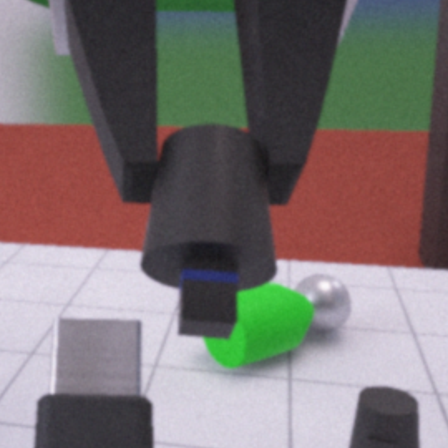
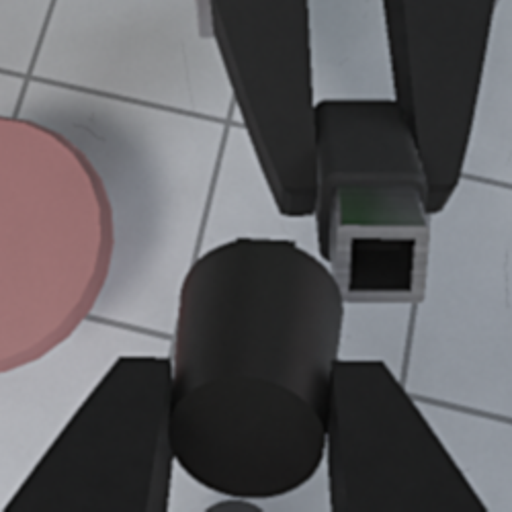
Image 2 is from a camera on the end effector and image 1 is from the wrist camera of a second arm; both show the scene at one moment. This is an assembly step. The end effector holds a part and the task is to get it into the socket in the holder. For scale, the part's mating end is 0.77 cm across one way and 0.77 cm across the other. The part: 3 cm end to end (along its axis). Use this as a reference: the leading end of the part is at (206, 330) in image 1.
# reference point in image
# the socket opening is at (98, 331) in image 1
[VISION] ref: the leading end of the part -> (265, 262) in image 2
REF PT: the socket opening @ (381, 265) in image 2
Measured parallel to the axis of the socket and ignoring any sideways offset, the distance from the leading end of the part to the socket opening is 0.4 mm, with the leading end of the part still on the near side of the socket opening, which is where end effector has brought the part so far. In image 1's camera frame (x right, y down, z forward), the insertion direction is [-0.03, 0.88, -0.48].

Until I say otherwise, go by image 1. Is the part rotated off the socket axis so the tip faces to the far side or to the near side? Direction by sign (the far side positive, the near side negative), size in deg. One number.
0
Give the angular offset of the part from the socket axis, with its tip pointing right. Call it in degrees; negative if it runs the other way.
-4
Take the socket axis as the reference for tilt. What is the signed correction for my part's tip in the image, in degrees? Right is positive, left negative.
4°
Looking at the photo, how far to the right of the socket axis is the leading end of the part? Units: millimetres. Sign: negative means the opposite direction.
15.2
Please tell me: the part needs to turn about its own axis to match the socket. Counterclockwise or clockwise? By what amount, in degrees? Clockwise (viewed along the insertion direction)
0 deg
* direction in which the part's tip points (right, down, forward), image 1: [-0.09, 0.87, -0.48]
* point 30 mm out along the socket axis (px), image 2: (417, 447)
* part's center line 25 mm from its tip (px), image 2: (249, 406)
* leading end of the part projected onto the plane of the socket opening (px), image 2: (265, 260)
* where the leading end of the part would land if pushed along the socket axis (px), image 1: (206, 333)
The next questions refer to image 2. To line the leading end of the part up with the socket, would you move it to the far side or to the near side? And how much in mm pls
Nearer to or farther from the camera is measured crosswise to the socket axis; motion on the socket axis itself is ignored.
far side, 2.2 mm
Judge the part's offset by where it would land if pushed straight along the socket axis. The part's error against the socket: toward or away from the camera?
Toward
